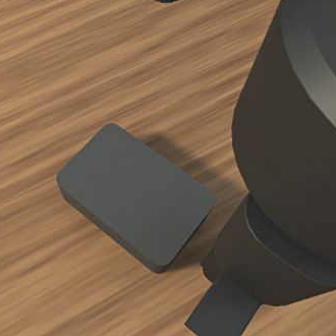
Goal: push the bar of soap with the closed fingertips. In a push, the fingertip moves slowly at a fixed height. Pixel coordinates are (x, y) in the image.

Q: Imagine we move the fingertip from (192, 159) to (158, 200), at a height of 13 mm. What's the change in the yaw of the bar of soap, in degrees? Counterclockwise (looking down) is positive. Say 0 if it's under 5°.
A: -23
